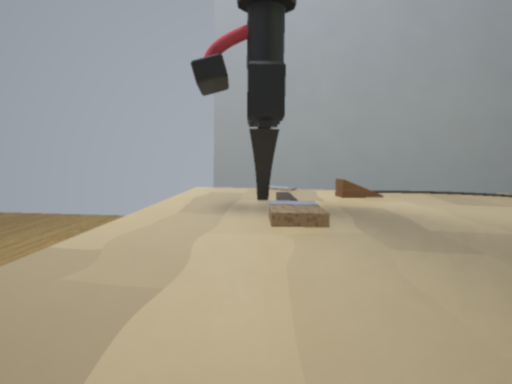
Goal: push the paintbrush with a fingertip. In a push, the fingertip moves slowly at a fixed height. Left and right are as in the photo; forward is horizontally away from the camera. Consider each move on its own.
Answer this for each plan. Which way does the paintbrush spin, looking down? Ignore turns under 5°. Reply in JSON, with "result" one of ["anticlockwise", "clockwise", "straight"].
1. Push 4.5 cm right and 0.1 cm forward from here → {"result": "clockwise"}
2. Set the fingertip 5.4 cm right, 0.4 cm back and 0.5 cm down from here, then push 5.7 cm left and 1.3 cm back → {"result": "anticlockwise"}
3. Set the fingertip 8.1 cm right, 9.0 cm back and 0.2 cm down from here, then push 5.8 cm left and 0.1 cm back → {"result": "clockwise"}
